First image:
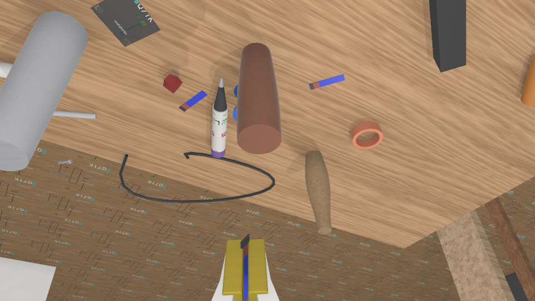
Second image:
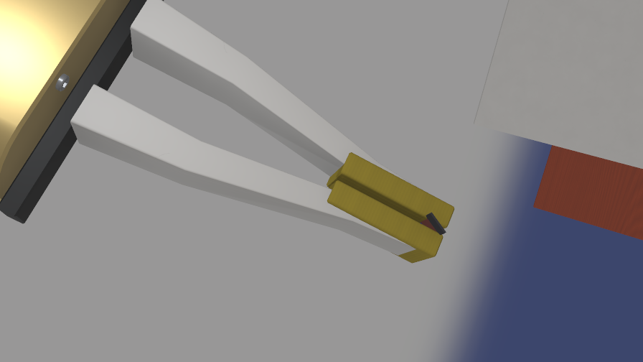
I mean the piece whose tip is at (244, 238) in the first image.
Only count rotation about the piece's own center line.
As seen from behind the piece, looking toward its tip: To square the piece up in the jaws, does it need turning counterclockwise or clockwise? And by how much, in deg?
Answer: 28° clockwise
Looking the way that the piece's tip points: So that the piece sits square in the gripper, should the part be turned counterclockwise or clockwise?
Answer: clockwise
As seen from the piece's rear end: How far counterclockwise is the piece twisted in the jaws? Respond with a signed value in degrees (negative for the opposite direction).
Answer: +28
